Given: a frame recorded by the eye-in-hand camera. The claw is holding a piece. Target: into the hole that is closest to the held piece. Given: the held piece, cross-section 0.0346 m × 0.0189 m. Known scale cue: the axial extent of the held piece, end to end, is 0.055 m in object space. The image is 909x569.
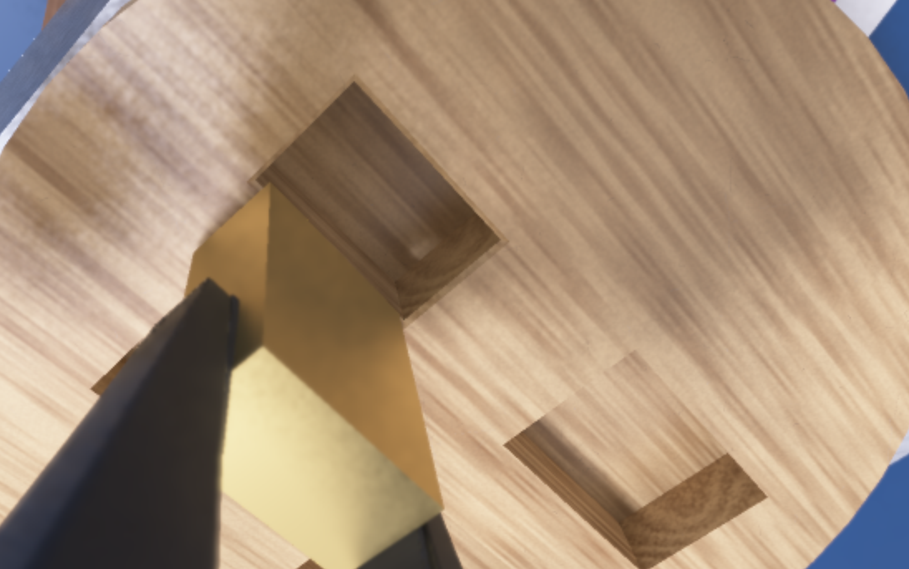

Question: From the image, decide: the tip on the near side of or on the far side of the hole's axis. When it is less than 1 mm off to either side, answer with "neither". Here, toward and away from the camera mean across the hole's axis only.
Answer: Far side

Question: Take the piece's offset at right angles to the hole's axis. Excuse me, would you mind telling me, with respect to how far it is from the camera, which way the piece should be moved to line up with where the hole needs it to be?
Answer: Nearer the camera

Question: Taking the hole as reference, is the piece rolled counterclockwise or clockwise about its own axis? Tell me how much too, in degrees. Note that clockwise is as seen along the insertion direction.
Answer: Clockwise, 2°

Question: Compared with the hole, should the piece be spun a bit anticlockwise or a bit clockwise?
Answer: anticlockwise
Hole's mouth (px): (381, 212)
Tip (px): (299, 283)
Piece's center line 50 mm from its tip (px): (303, 451)
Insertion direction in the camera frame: [-0.03, -0.55, 0.83]
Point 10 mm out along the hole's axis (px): (387, 235)
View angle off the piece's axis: 26°
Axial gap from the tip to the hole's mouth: 1.8 mm
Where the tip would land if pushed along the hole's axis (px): (298, 279)
